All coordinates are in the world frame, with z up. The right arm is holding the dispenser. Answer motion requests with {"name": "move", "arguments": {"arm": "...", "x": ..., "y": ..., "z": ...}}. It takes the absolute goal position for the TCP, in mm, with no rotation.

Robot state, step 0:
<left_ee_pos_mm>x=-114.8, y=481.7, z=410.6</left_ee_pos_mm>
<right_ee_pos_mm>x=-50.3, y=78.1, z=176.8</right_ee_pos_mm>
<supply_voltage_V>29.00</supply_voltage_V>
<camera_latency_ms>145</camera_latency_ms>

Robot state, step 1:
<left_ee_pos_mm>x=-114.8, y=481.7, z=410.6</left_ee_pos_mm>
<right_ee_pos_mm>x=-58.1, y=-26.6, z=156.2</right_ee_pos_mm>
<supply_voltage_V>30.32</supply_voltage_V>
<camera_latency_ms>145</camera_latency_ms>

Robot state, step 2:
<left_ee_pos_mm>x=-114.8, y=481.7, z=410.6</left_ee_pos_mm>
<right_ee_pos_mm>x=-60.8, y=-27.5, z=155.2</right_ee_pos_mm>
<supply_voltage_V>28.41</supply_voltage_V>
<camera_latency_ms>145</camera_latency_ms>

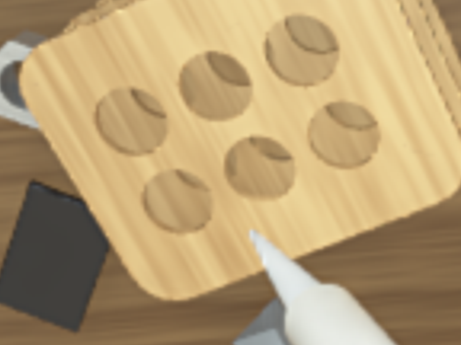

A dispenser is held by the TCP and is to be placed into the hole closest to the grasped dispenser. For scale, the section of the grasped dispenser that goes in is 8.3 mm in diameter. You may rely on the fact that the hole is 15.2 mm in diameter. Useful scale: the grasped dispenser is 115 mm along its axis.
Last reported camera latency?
145 ms
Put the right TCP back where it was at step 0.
{"name": "move", "arguments": {"arm": "right", "x": -50.3, "y": 78.1, "z": 176.8}}
